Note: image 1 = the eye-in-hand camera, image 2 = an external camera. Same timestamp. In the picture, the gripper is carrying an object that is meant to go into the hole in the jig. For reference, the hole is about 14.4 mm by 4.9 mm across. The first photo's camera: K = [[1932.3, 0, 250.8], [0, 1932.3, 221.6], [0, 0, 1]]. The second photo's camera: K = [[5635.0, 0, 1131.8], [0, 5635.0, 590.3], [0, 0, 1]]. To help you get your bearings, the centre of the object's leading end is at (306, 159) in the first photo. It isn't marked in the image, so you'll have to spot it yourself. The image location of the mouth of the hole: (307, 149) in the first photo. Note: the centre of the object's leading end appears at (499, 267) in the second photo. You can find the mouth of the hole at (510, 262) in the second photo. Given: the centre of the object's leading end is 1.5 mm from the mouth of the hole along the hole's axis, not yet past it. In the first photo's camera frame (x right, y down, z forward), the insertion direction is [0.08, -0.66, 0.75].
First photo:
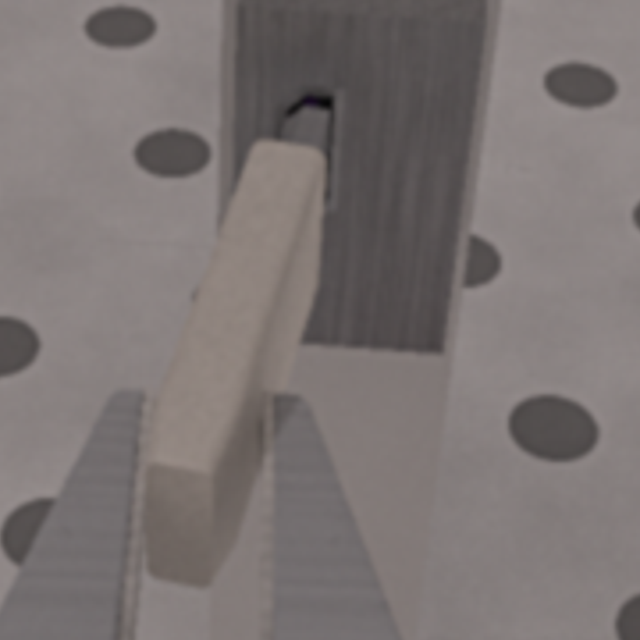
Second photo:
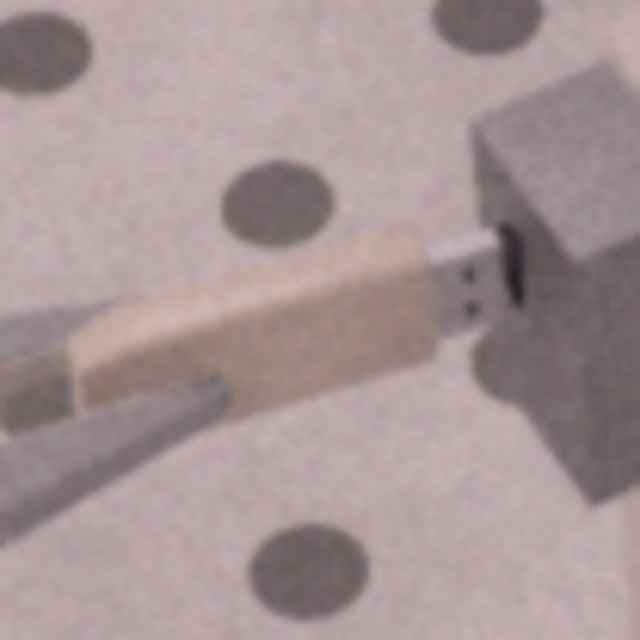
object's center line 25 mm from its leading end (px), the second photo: (292, 330)

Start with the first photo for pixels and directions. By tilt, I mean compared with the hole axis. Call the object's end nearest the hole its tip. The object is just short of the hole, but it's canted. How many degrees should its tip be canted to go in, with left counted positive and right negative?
+9°

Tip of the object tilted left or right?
Right
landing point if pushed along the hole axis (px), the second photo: (510, 262)
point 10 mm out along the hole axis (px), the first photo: (302, 212)
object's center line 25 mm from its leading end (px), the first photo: (249, 322)
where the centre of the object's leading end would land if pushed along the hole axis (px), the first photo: (307, 150)
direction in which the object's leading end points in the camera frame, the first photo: [0.23, -0.64, 0.74]

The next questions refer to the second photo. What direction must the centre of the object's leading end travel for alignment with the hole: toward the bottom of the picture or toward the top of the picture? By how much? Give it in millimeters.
0 mm
